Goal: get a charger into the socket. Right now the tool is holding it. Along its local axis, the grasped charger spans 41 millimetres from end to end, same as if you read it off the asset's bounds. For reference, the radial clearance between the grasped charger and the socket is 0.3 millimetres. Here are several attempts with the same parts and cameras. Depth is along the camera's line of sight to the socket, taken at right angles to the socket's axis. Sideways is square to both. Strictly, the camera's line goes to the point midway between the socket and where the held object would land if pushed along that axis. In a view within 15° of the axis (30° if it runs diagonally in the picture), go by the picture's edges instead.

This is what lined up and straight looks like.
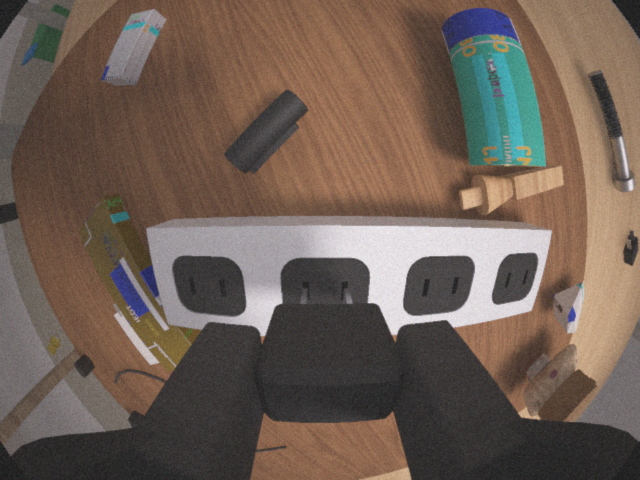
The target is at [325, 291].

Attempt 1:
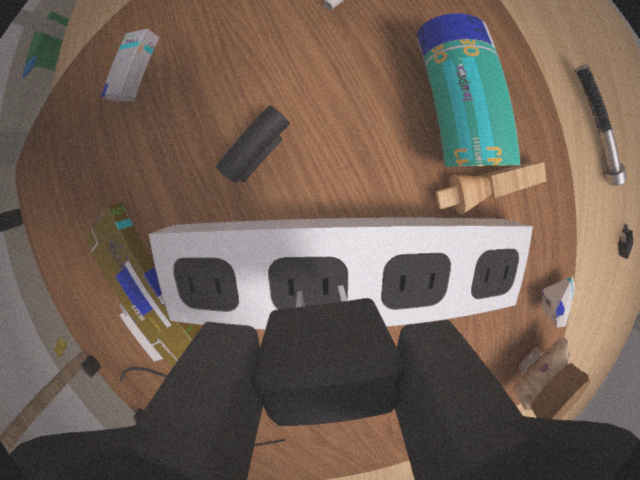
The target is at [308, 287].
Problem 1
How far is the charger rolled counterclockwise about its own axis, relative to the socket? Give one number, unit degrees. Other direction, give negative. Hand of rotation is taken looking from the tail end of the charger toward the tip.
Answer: 6
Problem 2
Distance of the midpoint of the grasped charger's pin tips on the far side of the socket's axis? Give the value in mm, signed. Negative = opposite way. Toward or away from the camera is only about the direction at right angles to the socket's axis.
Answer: -2.7
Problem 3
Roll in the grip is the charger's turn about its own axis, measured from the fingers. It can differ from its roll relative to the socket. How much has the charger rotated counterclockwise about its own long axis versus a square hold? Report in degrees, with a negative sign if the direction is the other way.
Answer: 7
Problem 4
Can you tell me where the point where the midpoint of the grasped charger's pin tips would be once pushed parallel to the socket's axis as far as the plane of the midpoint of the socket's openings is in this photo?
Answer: [321, 281]

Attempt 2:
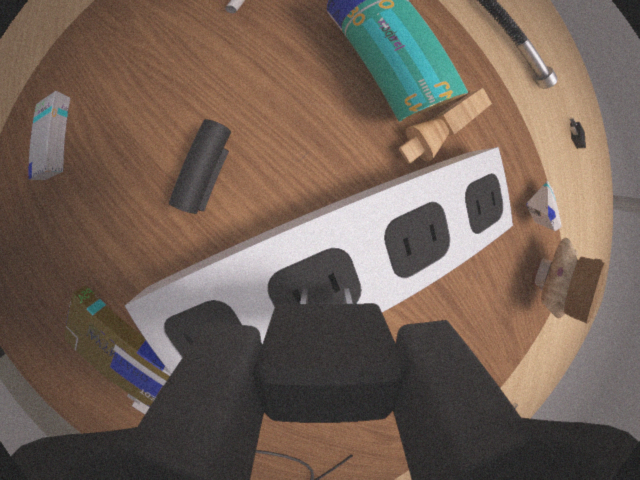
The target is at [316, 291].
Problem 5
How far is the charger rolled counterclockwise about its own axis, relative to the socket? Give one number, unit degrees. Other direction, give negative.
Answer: -21
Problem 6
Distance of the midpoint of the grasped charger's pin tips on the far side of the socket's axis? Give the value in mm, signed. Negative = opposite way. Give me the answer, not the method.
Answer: 1.7
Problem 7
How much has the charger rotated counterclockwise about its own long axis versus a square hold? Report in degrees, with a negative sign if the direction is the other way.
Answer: 0
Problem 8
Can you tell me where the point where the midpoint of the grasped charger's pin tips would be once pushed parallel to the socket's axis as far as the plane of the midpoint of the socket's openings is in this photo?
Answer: [323, 292]

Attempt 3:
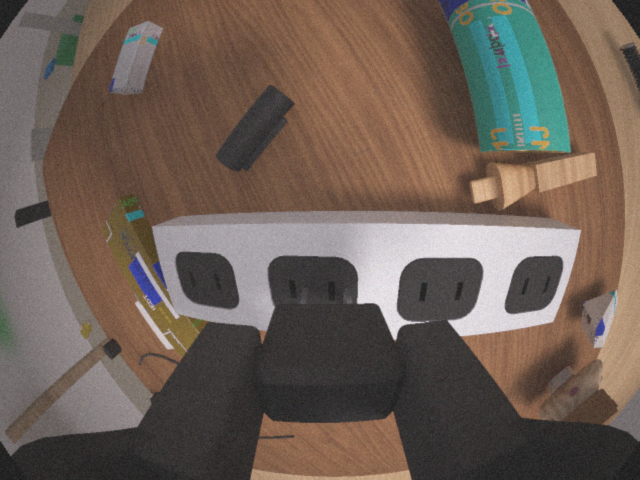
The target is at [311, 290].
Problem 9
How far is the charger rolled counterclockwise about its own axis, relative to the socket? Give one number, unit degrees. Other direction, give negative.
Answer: -2
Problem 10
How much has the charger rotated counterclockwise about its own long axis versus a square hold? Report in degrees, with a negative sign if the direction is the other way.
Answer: 0
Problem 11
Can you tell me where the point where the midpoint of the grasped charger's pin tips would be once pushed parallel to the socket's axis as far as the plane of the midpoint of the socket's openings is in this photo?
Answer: [326, 294]

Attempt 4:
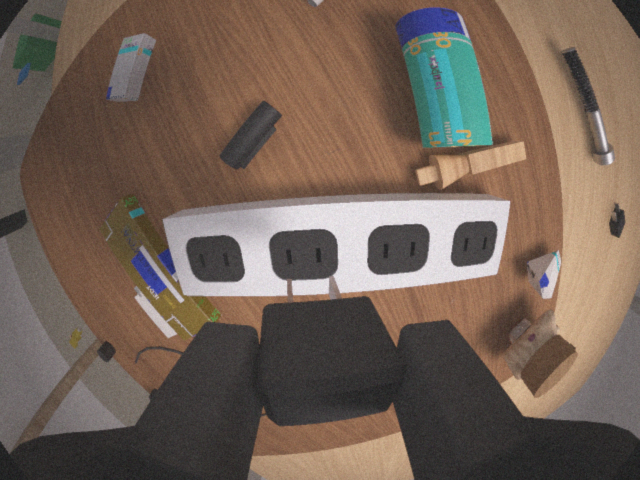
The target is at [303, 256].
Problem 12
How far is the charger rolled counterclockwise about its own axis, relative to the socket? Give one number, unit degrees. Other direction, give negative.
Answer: -3
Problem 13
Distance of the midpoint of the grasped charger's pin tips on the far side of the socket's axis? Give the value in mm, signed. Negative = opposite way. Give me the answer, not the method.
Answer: -3.5
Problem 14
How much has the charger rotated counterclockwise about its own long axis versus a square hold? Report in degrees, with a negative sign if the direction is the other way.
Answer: 0
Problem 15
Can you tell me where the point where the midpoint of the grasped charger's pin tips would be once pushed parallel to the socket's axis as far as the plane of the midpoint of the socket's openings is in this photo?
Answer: [312, 249]

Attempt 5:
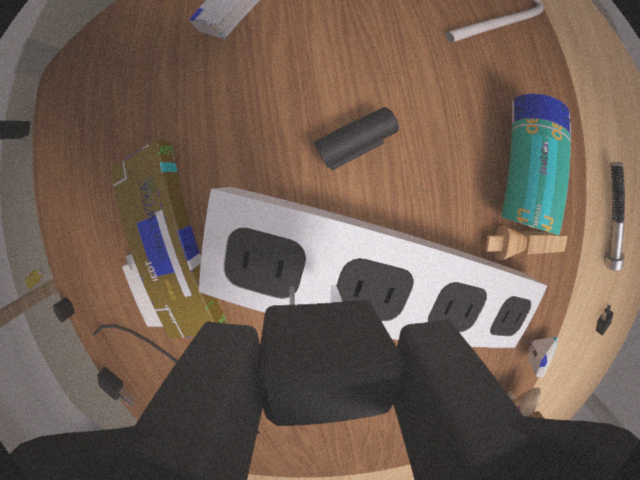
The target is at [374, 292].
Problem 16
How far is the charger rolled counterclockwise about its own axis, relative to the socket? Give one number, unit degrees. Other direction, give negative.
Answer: 15
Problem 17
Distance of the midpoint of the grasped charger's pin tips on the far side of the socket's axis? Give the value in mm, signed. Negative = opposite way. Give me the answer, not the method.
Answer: -10.7
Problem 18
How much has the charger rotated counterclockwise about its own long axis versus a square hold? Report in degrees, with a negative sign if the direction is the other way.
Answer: 0
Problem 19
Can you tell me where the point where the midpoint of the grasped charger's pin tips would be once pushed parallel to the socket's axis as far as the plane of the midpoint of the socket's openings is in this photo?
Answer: [313, 279]
